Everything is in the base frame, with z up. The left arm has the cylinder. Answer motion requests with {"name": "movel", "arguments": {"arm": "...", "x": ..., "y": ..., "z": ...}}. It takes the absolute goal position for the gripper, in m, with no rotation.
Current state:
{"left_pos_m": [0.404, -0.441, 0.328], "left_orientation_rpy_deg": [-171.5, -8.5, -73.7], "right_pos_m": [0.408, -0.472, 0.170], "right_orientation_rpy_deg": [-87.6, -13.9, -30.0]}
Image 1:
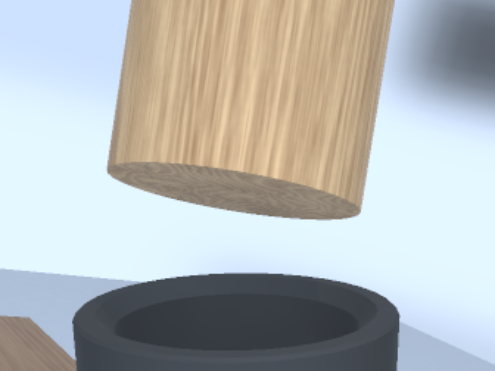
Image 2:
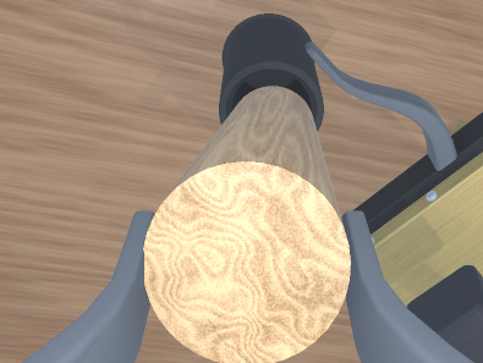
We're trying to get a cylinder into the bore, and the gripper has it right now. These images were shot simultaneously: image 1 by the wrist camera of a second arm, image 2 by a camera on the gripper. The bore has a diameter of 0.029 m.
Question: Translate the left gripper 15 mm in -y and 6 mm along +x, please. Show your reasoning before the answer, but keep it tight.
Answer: Now at [0.404, -0.441, 0.328]
Move by [0.006, -0.015, 0.000]
x: 0.404 + 0.006 = 0.410
y: -0.441 - 0.015 = -0.456
z: 0.328 + 0.000 = 0.328
Answer: {"name": "movel", "arguments": {"arm": "left", "x": 0.410, "y": -0.456, "z": 0.328}}
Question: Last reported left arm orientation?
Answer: [-171.5, -8.5, -73.7]
